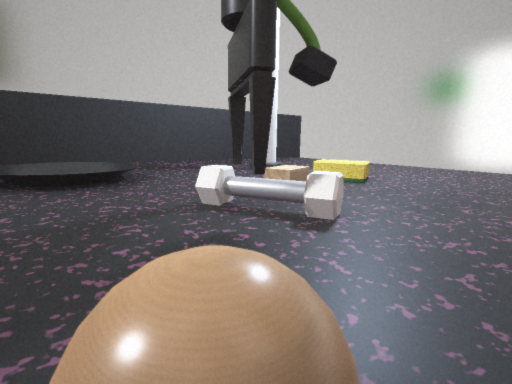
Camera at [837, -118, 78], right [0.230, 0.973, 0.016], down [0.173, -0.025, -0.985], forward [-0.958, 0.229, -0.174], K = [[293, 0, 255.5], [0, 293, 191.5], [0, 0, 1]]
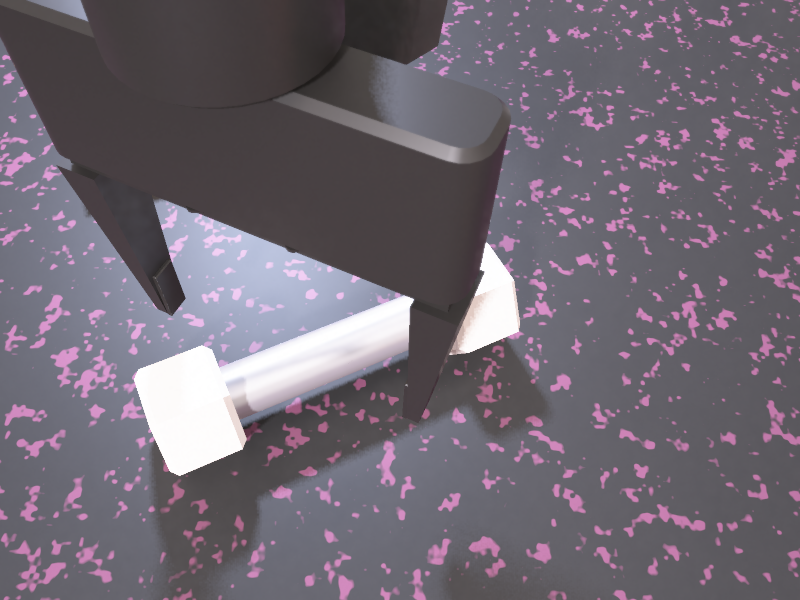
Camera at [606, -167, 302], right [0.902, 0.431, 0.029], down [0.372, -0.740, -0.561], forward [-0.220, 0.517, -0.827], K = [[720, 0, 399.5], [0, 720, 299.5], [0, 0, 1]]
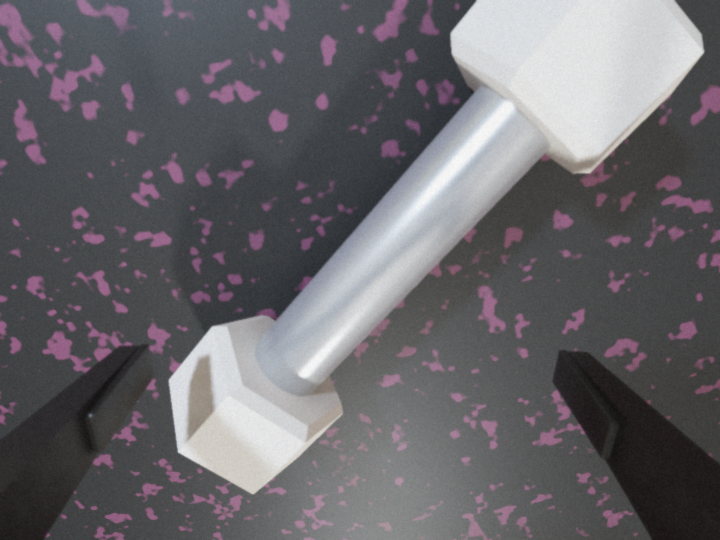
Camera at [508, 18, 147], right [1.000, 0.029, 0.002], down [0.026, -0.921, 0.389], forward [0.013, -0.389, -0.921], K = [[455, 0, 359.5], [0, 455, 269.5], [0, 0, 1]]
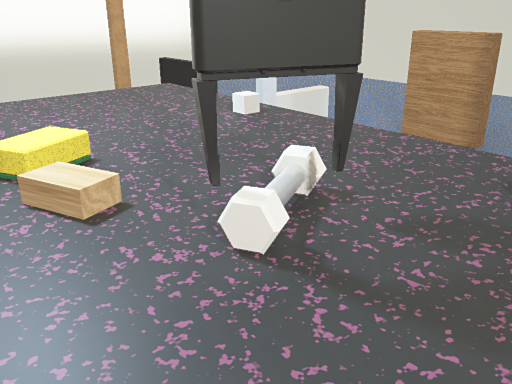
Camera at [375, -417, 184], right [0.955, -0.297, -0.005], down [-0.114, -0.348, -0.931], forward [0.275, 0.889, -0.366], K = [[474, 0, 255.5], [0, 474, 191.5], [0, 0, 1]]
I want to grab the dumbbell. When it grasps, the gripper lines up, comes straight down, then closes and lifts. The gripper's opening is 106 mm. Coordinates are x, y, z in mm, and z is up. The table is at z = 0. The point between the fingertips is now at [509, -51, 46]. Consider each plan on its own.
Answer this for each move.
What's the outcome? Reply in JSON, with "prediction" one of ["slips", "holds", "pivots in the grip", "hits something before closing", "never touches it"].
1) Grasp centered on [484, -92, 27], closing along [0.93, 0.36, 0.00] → {"prediction": "slips"}
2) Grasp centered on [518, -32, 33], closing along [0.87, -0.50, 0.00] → {"prediction": "slips"}
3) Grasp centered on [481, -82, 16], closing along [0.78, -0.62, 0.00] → {"prediction": "pivots in the grip"}
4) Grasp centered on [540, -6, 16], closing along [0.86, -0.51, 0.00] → {"prediction": "pivots in the grip"}
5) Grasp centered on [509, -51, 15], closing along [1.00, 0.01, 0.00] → {"prediction": "pivots in the grip"}
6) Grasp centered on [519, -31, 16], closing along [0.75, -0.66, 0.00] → {"prediction": "holds"}
